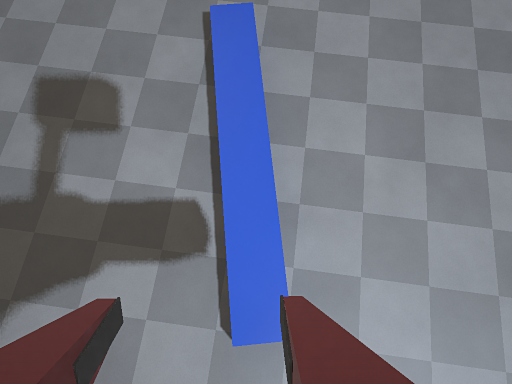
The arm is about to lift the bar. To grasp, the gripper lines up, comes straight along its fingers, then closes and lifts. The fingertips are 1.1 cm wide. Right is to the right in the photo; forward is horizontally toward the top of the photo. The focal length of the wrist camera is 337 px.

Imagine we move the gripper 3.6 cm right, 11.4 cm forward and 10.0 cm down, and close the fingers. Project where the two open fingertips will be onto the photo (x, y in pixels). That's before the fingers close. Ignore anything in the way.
[240, 146] and [315, 145]

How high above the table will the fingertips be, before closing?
0.7 cm

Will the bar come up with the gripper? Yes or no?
No

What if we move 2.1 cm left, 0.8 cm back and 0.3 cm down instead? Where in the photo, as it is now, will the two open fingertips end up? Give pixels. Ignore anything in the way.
[61, 334] and [219, 332]

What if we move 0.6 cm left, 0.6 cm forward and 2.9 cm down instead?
[135, 294] and [261, 292]

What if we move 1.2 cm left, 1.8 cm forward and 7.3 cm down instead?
[151, 276] and [249, 274]

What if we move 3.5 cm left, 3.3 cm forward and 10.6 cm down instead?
[135, 257] and [217, 256]
